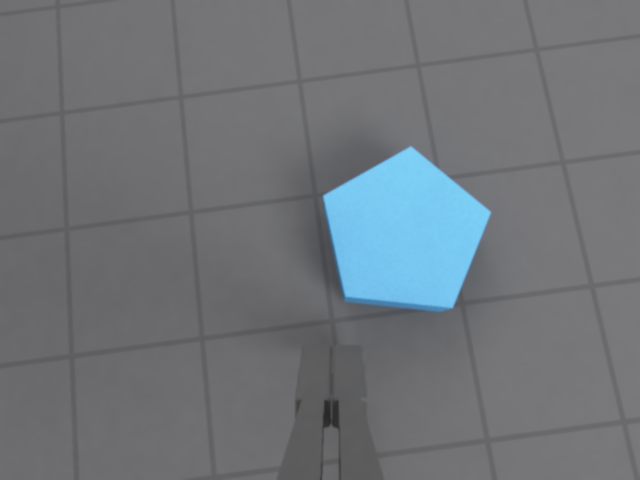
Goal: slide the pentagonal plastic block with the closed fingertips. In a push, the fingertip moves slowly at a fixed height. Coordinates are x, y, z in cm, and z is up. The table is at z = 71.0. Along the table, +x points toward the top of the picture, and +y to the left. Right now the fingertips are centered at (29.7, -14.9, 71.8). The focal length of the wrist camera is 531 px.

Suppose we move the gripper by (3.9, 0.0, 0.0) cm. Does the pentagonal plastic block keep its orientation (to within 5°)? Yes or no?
No

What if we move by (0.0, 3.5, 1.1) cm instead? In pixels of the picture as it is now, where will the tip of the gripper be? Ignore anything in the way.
(199, 358)

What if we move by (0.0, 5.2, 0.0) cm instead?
(151, 357)

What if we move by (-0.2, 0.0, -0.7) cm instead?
(332, 364)
